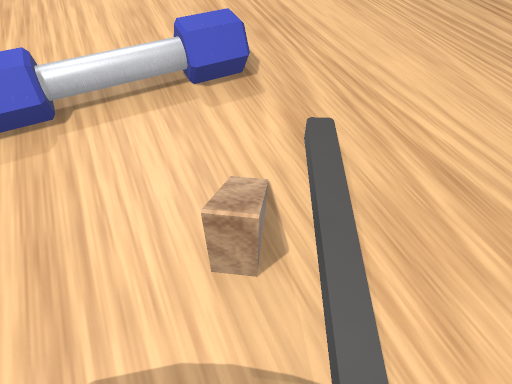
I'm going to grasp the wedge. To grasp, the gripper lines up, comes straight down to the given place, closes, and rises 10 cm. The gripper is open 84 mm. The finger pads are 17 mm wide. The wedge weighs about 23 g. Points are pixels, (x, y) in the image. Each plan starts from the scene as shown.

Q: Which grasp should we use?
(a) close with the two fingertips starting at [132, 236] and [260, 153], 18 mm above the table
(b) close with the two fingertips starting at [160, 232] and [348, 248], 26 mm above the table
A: (b)
